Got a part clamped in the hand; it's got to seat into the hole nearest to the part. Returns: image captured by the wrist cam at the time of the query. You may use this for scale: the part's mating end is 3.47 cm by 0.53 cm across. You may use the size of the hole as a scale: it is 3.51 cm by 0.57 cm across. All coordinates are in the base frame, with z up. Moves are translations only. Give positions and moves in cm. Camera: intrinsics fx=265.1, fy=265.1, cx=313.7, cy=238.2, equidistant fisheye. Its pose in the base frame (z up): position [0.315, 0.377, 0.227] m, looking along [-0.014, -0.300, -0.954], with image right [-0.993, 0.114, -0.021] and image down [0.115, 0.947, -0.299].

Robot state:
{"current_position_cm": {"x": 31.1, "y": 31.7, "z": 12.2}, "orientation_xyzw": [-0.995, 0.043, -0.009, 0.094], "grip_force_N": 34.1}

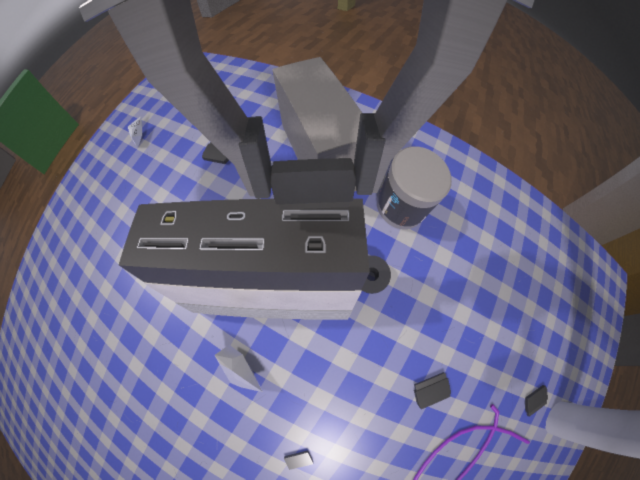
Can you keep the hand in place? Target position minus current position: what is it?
{"x": 0.0, "y": 0.0, "z": 0.0}
